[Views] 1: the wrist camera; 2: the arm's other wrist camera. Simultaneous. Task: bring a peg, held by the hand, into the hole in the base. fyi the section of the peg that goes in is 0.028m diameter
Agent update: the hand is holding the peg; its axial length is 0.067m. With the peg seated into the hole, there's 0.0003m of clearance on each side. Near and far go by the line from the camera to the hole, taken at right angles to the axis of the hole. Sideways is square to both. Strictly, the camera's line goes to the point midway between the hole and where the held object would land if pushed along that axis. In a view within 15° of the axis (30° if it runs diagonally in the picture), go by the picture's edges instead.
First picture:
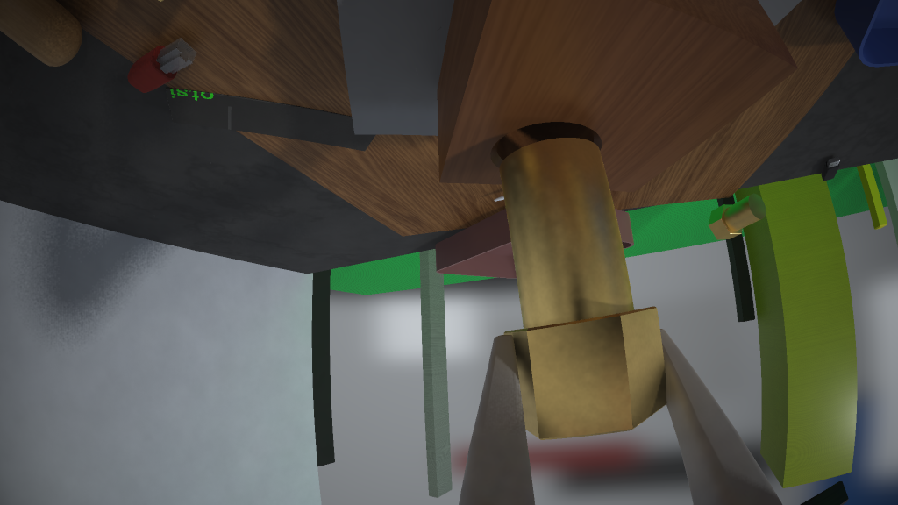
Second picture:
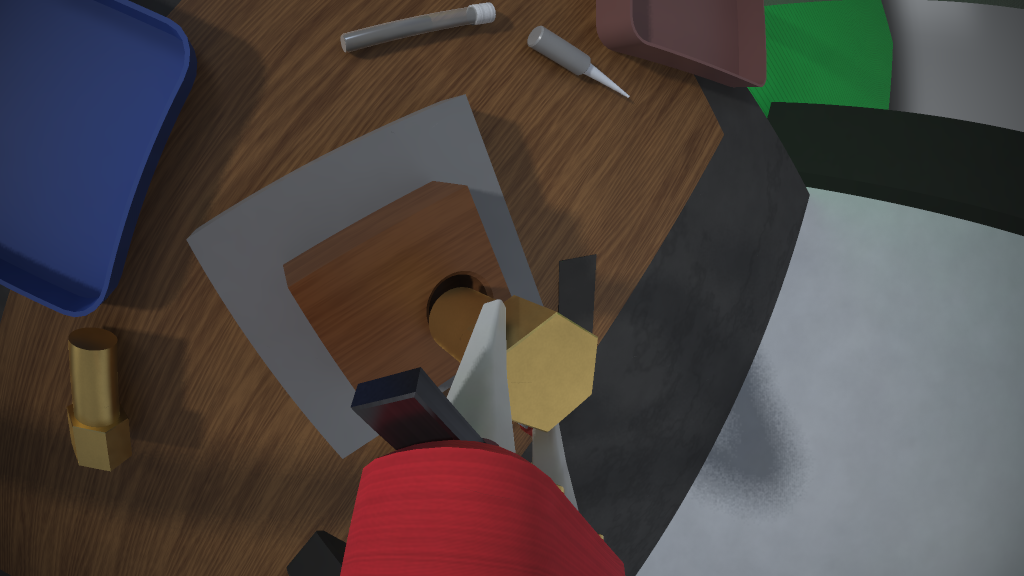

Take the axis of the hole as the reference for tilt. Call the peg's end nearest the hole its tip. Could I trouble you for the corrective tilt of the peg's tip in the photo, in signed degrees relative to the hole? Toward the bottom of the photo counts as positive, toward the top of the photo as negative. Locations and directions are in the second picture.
-3°

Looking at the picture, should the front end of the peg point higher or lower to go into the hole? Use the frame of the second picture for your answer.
higher

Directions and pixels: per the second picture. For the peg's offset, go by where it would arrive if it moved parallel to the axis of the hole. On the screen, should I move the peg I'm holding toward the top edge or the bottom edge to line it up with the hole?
top

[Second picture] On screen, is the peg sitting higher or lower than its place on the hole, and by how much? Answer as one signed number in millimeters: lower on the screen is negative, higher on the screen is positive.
-4.6 mm

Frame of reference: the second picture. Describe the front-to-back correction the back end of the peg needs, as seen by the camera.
Leaning away from the camera
